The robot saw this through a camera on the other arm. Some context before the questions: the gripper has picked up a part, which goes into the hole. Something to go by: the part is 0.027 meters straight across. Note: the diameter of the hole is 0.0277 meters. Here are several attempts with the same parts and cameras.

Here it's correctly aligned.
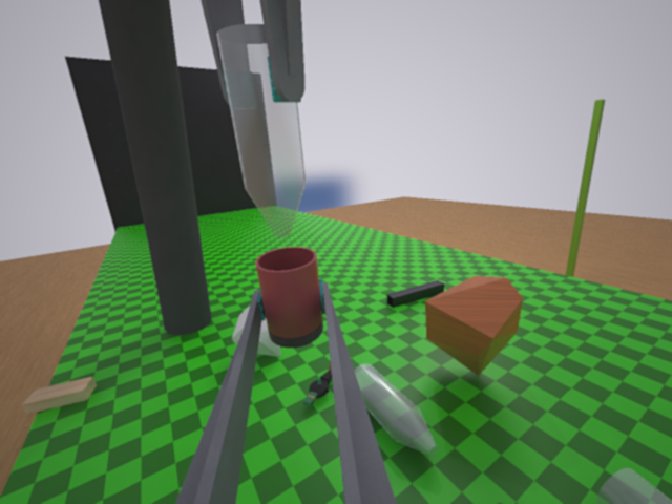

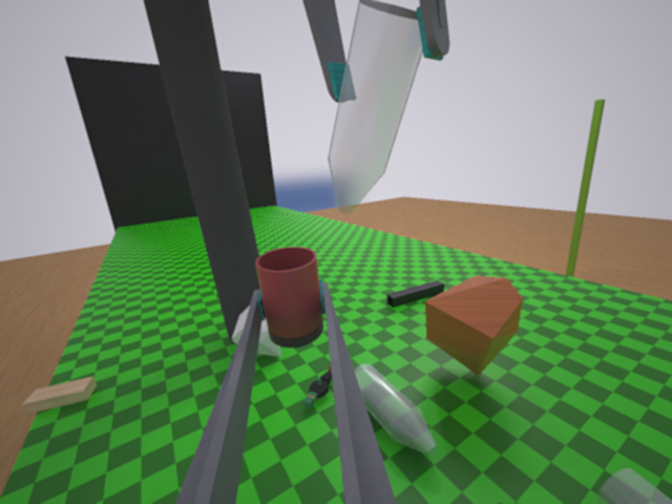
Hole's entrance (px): [286, 258]
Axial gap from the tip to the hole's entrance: 19.3 mm

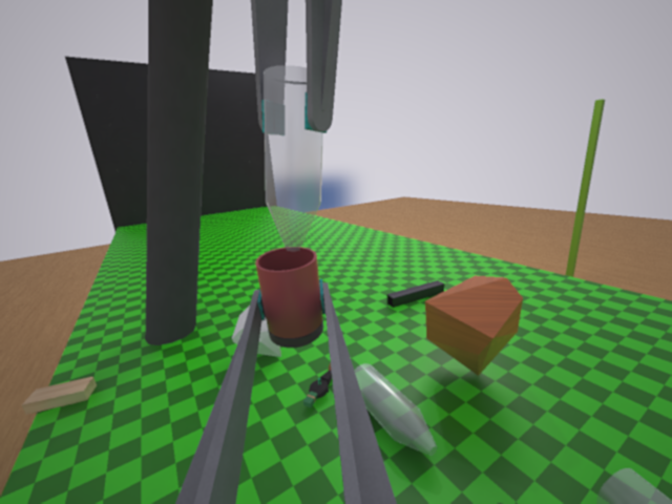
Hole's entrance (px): [286, 258]
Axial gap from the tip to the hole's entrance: 1.6 mm
